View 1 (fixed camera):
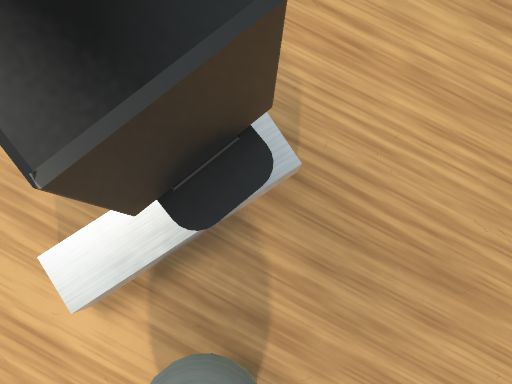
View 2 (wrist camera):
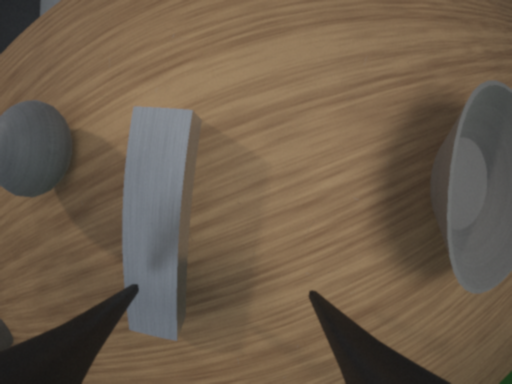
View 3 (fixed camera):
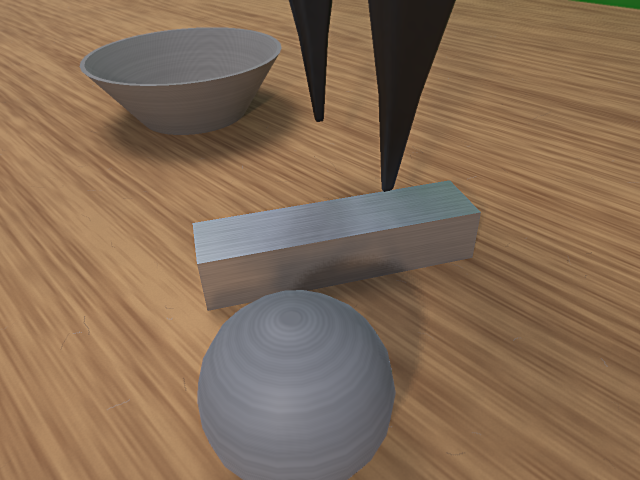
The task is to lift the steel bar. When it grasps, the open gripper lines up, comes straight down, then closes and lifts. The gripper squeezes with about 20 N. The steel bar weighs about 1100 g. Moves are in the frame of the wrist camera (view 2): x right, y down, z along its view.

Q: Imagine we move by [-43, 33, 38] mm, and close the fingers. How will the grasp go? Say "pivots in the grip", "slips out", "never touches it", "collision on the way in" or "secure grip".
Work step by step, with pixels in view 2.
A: Open fingertips: [117, 302] and [234, 314]
Their height above the table: 6 mm
Way in: clear.
The fingers overlap it by 23 mm from their tips.
Width at the pads: 34 mm
Once gripped, the pads press on it head-on.
Weight: about 1100 g
Center of mass: [157, 231], 64 mm horizontally from the middle of where it's gripped
That's more twist than the pads can resist.
Answer: pivots in the grip

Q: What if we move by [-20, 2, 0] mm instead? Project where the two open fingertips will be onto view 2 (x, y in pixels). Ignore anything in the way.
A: [109, 286] and [270, 298]

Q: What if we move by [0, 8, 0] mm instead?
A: [140, 301] and [307, 307]

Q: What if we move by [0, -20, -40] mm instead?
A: [88, 274] and [335, 287]
